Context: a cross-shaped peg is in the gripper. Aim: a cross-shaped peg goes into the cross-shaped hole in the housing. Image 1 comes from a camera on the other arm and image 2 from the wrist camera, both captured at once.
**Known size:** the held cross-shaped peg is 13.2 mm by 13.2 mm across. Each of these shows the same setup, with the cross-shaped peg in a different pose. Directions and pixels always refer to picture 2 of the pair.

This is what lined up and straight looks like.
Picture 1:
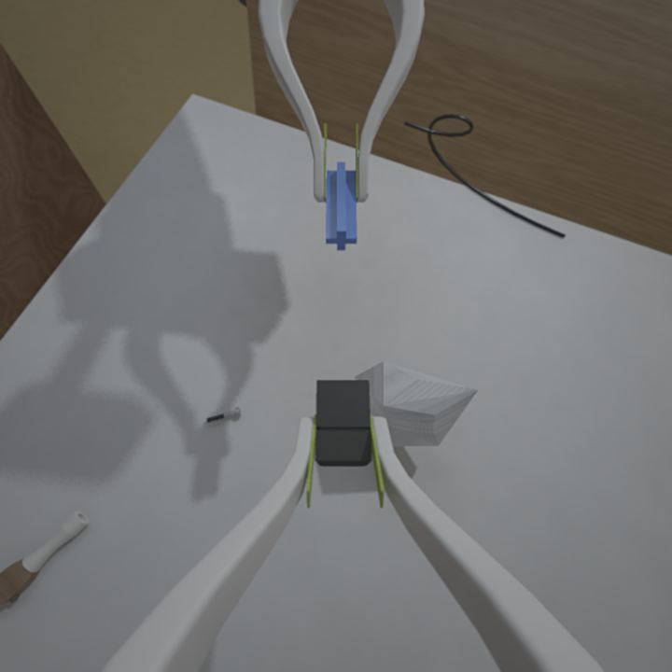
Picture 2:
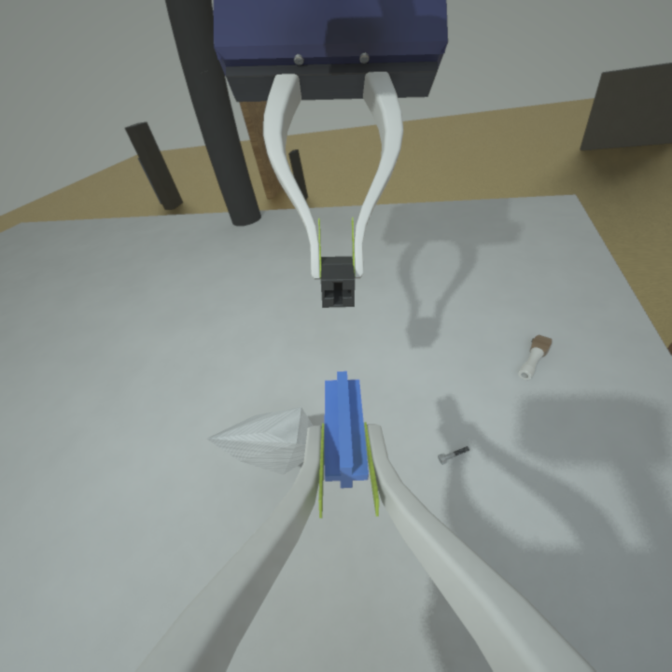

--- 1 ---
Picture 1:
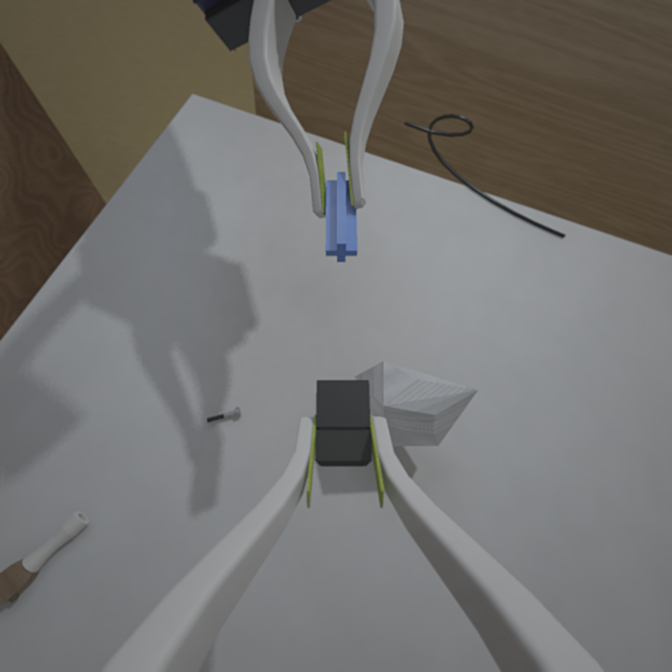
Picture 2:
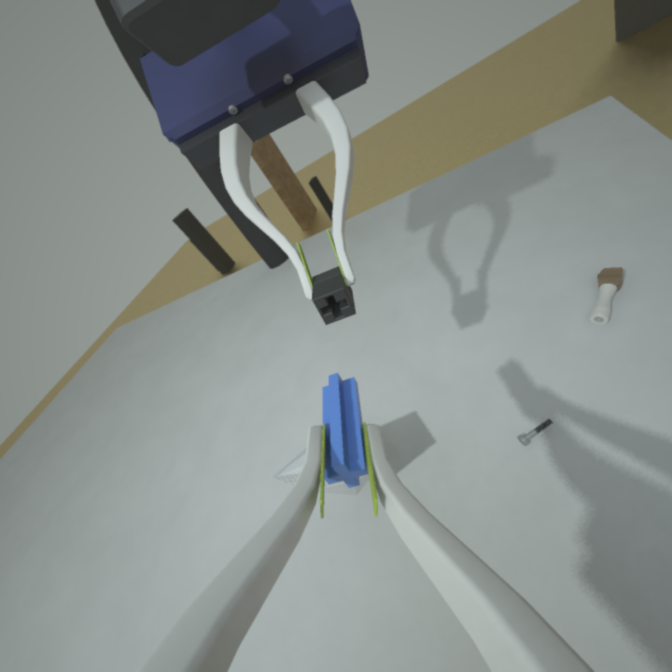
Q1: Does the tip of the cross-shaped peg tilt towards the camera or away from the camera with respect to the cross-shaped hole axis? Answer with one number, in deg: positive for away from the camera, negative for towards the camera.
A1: 0

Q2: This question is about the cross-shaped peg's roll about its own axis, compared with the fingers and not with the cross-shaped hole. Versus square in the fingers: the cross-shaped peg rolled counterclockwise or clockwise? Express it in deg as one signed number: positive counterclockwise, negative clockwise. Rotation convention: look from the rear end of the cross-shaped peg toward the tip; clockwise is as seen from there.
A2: 22
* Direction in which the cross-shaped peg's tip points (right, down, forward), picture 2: [-0.04, -0.61, 0.79]

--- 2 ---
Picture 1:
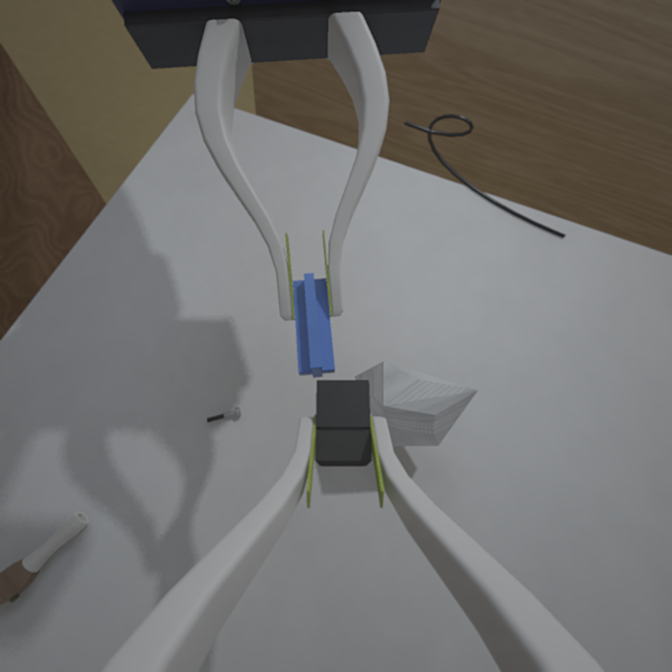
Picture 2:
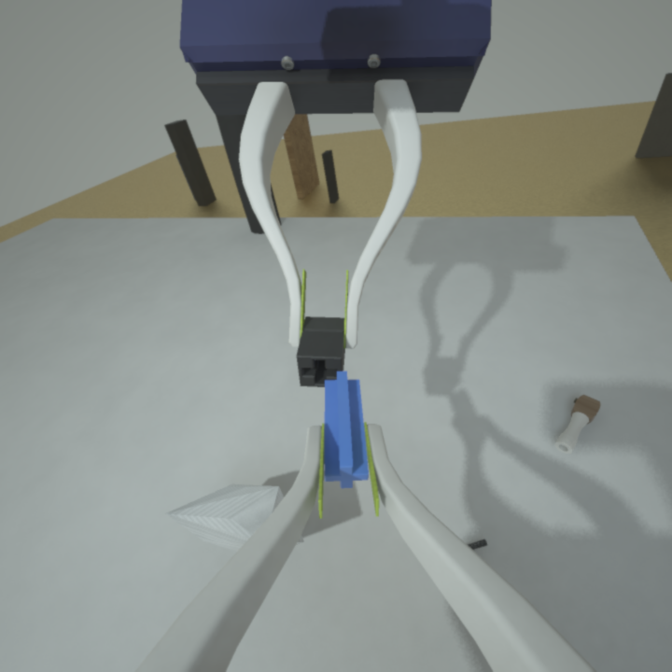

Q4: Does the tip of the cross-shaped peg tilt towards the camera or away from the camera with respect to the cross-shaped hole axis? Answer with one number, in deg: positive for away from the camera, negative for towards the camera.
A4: 1

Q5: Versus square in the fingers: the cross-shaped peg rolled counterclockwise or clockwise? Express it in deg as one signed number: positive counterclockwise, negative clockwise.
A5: 0
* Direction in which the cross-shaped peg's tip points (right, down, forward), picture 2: [-0.02, -0.65, 0.76]
